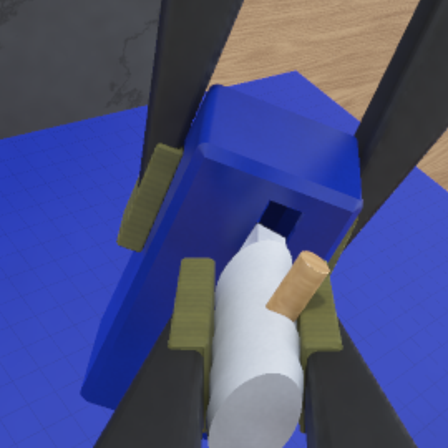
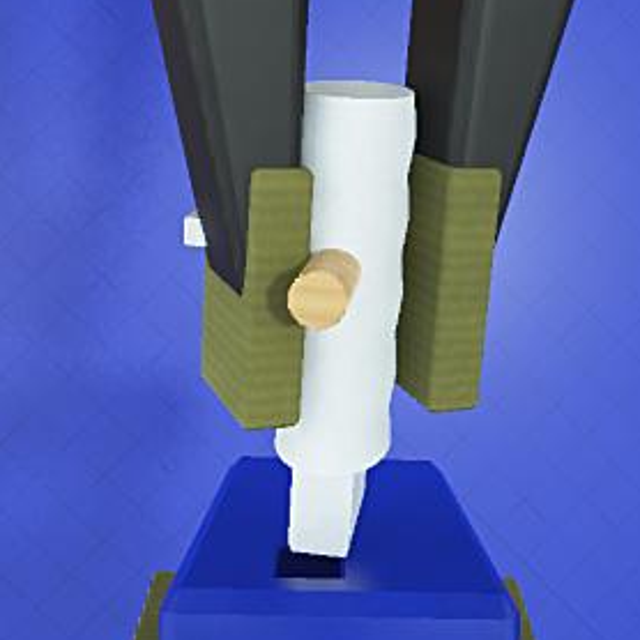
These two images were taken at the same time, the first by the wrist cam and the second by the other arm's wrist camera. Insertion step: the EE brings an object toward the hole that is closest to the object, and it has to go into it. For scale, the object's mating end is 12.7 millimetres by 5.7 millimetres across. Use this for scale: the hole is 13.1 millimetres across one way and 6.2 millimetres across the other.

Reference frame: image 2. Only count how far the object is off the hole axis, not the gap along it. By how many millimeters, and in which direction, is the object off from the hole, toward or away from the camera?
4.3 mm away from the camera
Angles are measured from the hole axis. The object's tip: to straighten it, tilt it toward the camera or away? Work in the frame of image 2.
Toward, by 14.7°.
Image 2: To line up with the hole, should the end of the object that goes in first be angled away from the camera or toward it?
toward
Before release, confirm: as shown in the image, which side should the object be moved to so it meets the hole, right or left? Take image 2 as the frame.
Left
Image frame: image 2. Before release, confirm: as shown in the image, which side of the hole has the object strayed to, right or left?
Right
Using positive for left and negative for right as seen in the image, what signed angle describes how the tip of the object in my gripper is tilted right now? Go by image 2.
1.9°
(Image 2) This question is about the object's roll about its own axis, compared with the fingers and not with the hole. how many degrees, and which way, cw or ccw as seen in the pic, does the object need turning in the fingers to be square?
30.0° ccw
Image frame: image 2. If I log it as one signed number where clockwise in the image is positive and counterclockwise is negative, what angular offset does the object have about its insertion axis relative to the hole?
7.9°
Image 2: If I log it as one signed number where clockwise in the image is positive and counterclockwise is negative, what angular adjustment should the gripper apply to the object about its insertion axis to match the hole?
-7.9°
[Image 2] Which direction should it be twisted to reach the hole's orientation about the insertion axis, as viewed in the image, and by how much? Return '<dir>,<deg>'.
counterclockwise,7.9
